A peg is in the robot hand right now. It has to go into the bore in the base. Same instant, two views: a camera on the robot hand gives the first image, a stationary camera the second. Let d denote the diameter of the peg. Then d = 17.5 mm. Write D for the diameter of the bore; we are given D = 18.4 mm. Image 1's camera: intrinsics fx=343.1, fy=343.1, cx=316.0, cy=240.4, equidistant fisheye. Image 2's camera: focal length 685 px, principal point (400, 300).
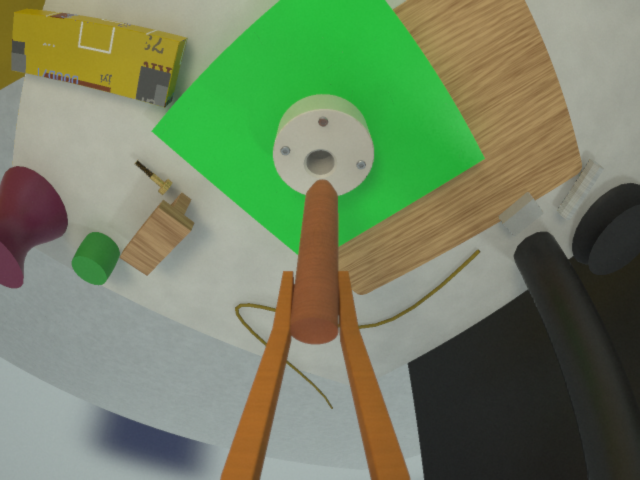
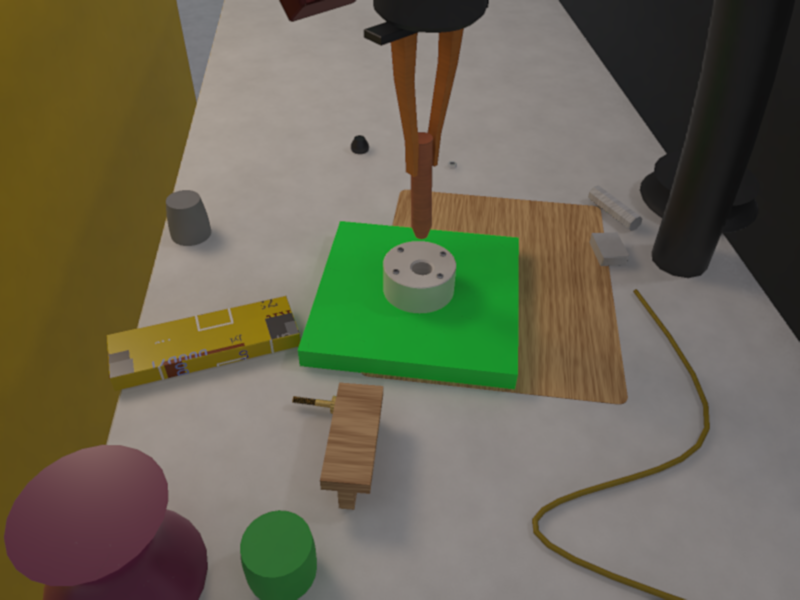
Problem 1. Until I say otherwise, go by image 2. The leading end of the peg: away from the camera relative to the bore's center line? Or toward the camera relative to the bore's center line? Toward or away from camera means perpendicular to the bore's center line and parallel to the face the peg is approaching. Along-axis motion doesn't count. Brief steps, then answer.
Image 2: leading end at (421, 235), bore at (422, 267)
Image 1: leading end at (322, 187), bore at (320, 163)
Let g be the gap along the axis, d the offset away from image 2's camera, and s the offset to the right in image 2
s ≈ -2.0 mm
In image 2 it looks 27.2 mm out along the axis: 0.76 g + 0.65 d = 27.2
In image 1 it looks 13.2 mm out along the axis: 0.49 g - 0.59 d + 0.64 s = 13.2
Solving: g = 33.2 mm, d = 3.0 mm
=> Away

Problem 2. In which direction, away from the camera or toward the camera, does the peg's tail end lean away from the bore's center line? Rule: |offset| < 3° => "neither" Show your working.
Leading end at (421, 235)
50 mm back along its center line: (421, 186)
If it were straight, that would be at (423, 185)
The difference has a component of 0.8 px toward the camera
At about 0.7 px/mm, that's 0.8 / 0.7 = 1.1 mm
Its tail end leans asin(1.1 / 50) = 1° that way, so its leading end points away from the camera
=> neither

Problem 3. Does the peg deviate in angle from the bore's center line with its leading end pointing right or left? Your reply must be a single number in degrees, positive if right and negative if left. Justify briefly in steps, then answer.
Leading end at (421, 235)
50 mm back along its center line: (421, 186)
If it were straight, that would be at (423, 185)
The difference has a component of 2.5 px left
At about 1.25 px/mm, that's 2.5 / 1.25 = 2.0 mm
Its tail end leans asin(2.0 / 50) = 2° that way, so its leading end points right
=> 2

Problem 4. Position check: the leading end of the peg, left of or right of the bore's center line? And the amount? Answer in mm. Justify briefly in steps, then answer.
Leading end at (421, 235), bore at (422, 267)
Gap along the axis ≈ 33.2 mm
Pushed straight in, it lands at (420, 265)
Its miss has a component of 2.3 px left
Scale that way ≈ 1.13 px/mm
Offset = 2.3 / 1.13 = 2.0 mm
=> Left, 2.0 mm
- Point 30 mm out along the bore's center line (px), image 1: (321, 189)
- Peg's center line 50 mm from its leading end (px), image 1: (318, 247)
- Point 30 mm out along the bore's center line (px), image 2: (423, 240)
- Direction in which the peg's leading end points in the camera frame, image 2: [0.02, 0.72, 0.70]
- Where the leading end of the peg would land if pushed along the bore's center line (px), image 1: (321, 159)

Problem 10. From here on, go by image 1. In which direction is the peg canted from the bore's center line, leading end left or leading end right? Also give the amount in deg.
Right, 3°

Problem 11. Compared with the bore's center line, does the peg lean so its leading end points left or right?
Right
